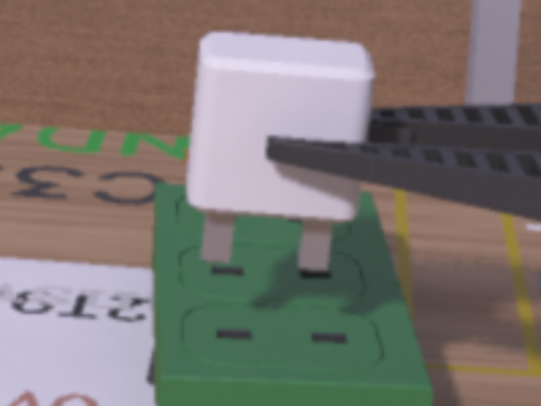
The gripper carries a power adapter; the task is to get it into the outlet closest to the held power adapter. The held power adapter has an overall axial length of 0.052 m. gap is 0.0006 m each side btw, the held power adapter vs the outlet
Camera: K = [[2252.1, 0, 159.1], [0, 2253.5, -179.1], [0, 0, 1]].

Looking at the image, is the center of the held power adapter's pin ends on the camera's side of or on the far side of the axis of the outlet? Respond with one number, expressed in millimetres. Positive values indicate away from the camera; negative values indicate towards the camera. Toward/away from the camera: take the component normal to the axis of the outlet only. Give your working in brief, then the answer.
Bottom at (263, 262), outlet at (281, 335)
Gap along the axis ≈ 20.8 mm
Pushed straight in, it lands at (259, 349)
Its miss has a component of 15.5 px towards the camera
Scale that way ≈ 1.72 px/mm
Offset = 15.5 / 1.72 = 9.0 mm
So: -9.0

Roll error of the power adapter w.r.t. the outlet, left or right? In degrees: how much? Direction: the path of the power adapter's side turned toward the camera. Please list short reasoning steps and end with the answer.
Across its bottom, its midline runs from (201, 258) to (326, 267)
Matched to the outlet, that would run from (201, 258) to (326, 267)
So it's rolled about 0°
So: 0 degrees

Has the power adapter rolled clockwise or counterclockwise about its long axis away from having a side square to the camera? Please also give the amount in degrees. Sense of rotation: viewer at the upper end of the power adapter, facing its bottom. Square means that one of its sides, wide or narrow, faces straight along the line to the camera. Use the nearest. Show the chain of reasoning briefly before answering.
Across its bottom, its midline runs from (201, 258) to (326, 267)
Square to the camera, that would run from (201, 255) to (326, 270)
So it's rolled about 5° counterclockwise
So: 5 degrees counterclockwise

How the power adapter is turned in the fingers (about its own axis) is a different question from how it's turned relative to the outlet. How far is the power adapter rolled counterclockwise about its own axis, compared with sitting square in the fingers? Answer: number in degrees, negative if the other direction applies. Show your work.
Across its bottom, its midline runs from (201, 258) to (326, 267)
Square in the fingers, that would run from (201, 256) to (326, 269)
So it's rolled about 3° counterclockwise
So: +3

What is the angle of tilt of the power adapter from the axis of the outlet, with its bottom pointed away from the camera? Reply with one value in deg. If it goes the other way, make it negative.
+6

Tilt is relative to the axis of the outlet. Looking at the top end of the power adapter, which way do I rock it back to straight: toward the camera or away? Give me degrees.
Away from the camera, 6°
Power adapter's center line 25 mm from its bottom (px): (275, 161)
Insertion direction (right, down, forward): [-0.05, 0.98, 0.17]
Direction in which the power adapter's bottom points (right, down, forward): [-0.09, 0.96, 0.28]
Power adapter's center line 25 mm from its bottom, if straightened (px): (269, 156)
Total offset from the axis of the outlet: 10.3 mm
